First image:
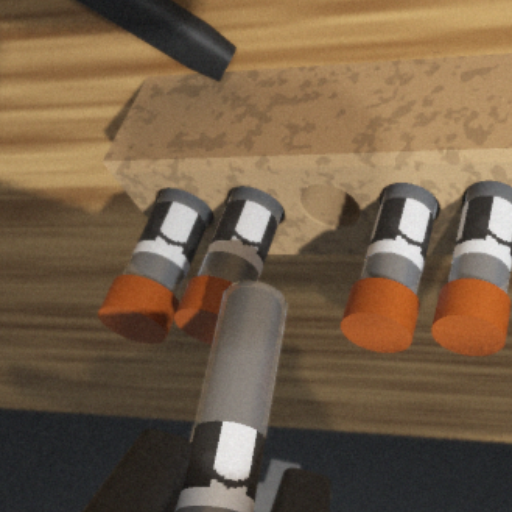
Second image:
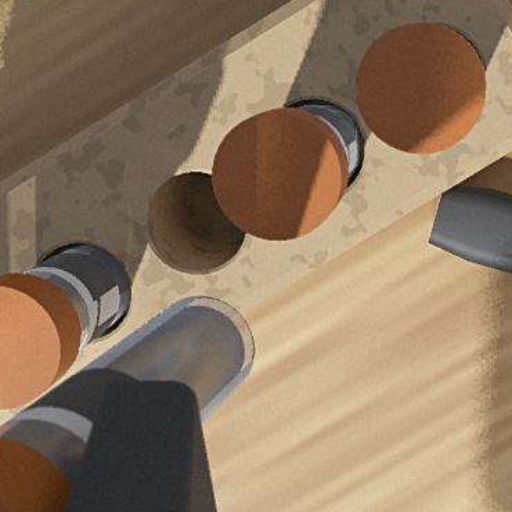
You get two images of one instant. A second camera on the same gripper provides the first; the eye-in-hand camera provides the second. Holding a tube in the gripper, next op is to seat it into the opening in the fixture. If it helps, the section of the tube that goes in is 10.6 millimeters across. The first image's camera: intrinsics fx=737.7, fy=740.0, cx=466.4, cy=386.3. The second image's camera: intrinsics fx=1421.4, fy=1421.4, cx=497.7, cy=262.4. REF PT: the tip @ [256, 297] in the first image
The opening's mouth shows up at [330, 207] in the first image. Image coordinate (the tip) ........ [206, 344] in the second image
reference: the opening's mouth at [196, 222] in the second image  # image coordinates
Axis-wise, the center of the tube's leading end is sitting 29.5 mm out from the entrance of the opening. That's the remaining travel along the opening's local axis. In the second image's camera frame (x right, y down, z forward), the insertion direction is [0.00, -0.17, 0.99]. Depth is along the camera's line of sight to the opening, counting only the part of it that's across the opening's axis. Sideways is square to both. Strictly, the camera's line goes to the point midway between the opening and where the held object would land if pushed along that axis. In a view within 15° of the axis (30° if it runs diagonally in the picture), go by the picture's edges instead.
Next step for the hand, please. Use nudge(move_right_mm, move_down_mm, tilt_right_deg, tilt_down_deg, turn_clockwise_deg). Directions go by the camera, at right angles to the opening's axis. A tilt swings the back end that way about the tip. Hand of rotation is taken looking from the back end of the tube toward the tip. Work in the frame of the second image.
nudge(-6.8, -8.1, 7, -3, 0)
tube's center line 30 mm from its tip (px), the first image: [224, 463]
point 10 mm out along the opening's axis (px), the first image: [317, 247]
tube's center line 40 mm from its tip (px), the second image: [29, 496]
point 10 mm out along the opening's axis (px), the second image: [177, 234]
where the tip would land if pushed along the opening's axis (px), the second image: [255, 289]
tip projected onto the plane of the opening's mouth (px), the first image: [302, 168]
